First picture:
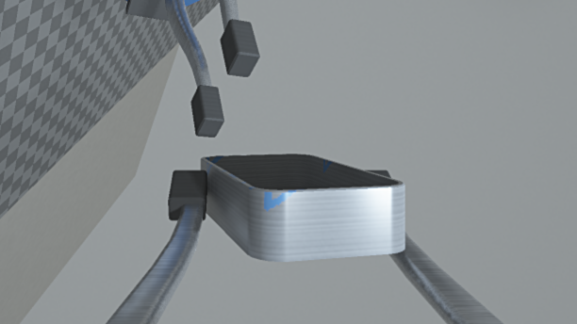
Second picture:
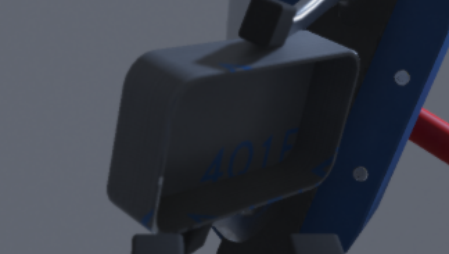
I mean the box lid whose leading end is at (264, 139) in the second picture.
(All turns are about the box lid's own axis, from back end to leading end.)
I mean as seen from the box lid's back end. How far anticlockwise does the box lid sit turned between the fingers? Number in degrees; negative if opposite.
-14
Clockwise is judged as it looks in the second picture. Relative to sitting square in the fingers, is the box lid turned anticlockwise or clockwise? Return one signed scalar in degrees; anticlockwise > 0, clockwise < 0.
14
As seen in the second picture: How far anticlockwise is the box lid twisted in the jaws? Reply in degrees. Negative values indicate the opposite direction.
14
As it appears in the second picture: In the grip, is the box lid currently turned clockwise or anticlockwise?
Anticlockwise
